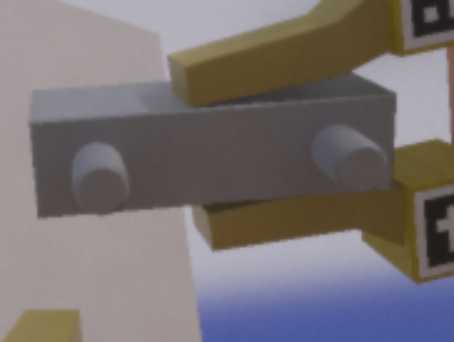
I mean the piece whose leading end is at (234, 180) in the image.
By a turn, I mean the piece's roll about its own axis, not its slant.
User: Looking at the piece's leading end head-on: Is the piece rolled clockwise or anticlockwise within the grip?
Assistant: Clockwise

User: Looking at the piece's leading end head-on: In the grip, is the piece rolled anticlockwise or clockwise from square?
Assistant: Clockwise

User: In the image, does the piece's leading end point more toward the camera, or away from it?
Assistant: Toward

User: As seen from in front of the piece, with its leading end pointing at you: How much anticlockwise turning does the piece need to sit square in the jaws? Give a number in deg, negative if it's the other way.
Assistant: 7

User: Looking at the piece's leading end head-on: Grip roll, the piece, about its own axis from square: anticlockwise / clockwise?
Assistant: Clockwise
